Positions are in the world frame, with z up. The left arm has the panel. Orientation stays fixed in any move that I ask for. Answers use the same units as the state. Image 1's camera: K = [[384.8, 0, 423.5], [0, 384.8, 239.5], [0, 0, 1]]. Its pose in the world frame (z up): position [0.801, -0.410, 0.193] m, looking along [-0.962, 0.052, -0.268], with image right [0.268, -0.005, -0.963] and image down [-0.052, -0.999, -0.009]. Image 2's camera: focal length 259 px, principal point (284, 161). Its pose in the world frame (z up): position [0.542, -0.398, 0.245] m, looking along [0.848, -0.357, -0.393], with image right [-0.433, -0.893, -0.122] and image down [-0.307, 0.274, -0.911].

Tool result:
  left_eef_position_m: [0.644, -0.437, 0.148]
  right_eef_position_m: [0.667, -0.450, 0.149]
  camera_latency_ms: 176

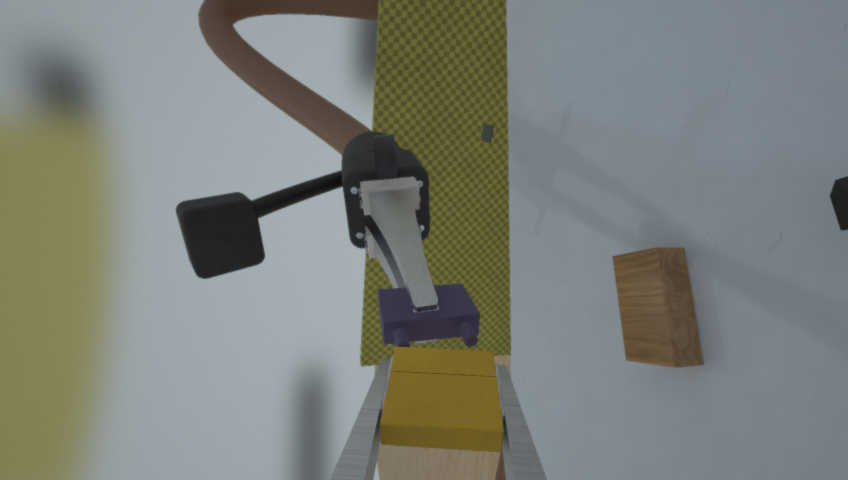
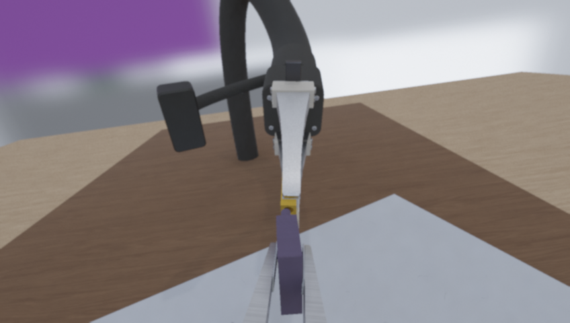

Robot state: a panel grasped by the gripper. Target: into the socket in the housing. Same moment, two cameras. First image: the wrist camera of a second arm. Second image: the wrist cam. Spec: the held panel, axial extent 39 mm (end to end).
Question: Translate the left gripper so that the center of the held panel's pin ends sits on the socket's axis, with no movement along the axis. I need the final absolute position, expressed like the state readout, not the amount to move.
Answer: [0.644, -0.438, 0.146]

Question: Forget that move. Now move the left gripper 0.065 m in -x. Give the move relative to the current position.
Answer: [-0.065, 0.000, 0.000]
